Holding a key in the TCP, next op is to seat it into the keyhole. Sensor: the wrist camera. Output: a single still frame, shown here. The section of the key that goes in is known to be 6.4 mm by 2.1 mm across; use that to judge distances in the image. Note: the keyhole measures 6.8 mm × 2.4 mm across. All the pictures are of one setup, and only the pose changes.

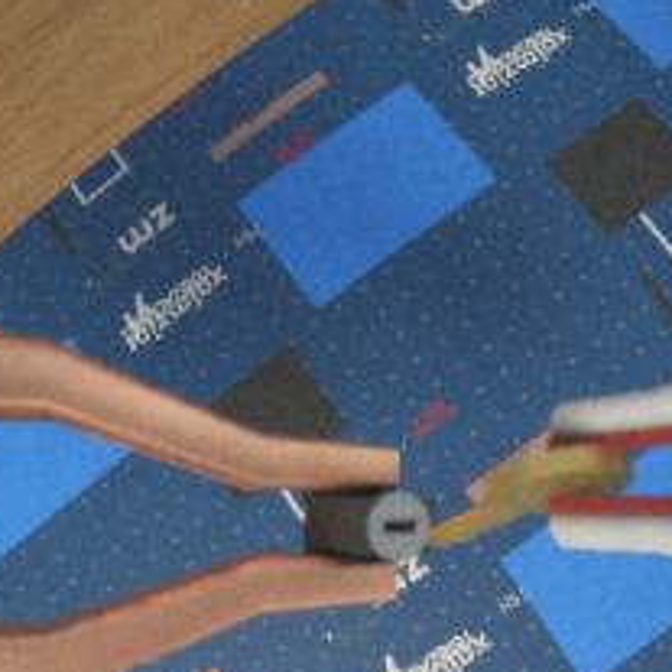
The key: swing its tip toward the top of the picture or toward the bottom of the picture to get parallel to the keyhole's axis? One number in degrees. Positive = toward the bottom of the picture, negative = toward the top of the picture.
-17
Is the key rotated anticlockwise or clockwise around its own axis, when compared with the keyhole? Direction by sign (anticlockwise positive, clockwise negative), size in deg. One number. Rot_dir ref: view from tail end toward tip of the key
0
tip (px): (437,541)

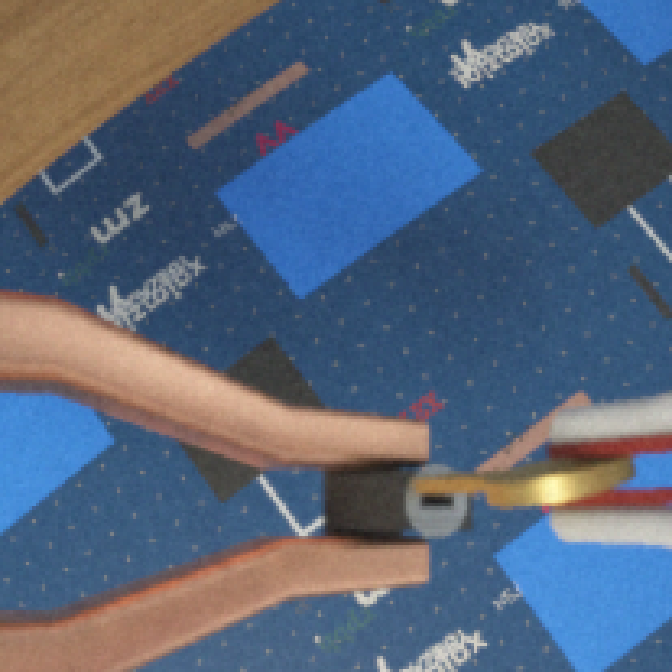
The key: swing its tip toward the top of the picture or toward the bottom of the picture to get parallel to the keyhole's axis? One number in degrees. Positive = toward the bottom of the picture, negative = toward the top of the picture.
0
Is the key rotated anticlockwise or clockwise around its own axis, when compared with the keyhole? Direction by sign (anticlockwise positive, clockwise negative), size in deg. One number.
15
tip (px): (420,483)

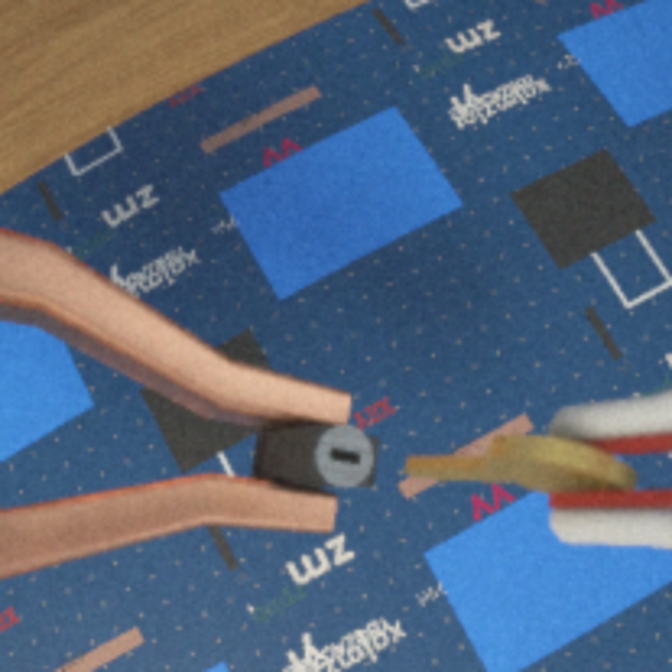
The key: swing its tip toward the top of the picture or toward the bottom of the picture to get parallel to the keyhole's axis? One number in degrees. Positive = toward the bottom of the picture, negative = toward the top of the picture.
2
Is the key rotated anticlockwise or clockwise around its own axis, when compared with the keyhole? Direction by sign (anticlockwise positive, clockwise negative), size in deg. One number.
-9
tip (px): (410,469)

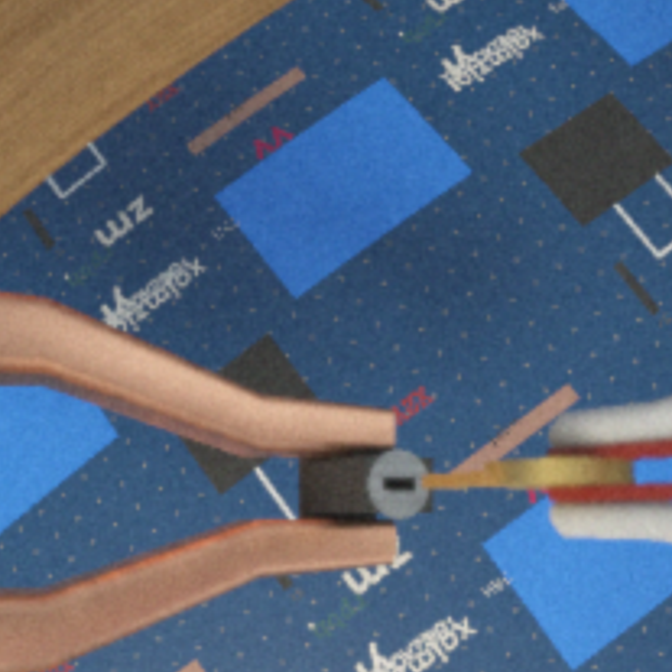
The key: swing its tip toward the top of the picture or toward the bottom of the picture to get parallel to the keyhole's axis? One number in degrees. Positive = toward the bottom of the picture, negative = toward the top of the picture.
0
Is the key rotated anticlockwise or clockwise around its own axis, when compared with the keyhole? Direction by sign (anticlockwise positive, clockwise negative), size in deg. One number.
0
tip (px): (430,482)

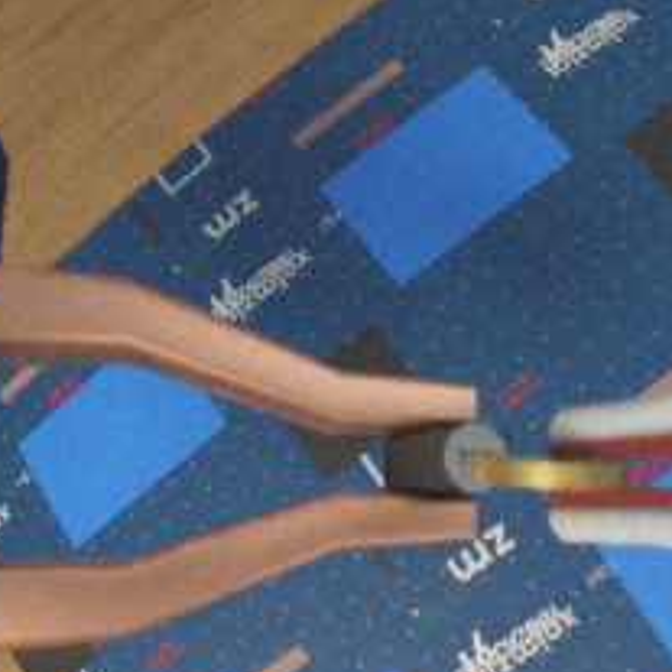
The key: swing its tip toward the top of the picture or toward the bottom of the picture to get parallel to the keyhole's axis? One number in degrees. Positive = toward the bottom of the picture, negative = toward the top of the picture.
5
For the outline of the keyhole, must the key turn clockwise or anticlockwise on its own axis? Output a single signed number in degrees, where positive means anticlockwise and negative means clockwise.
0
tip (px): (475,458)

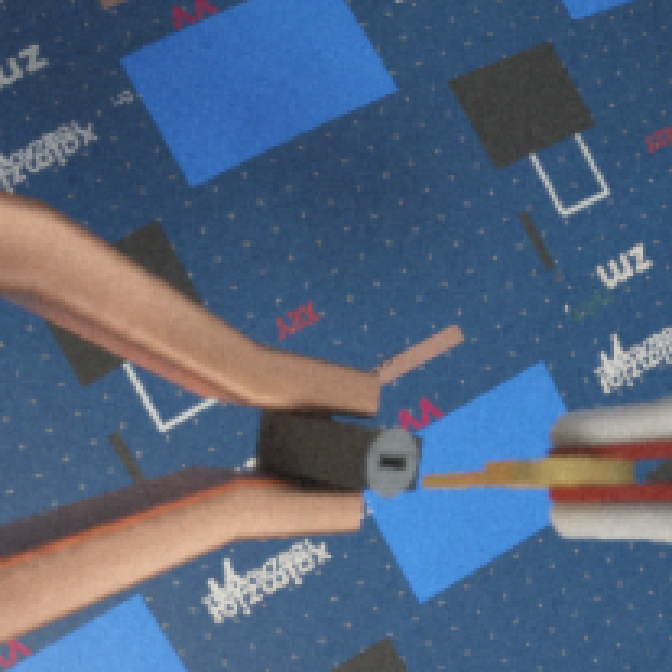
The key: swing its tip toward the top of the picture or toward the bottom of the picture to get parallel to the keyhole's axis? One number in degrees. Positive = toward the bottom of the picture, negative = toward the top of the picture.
-9
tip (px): (430,482)

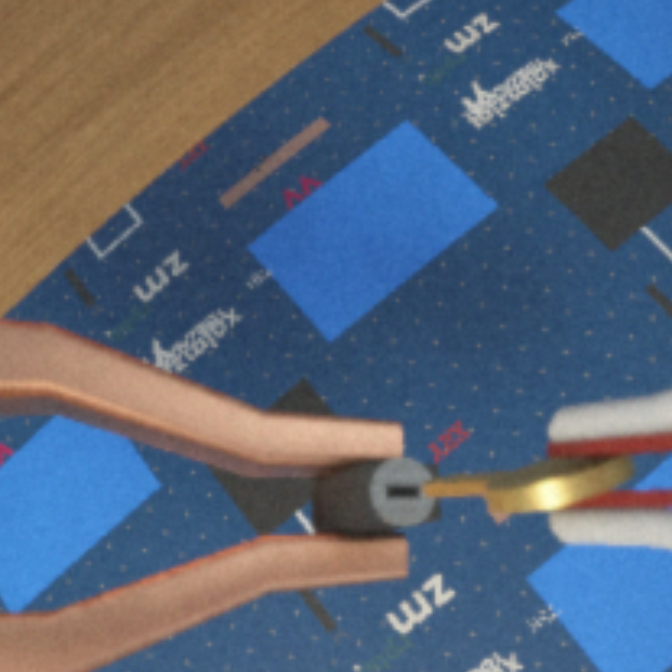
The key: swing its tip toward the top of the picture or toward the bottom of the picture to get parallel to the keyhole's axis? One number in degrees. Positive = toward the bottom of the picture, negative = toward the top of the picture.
7
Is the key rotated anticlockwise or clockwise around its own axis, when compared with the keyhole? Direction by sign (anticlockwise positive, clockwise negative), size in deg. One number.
18
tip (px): (430,485)
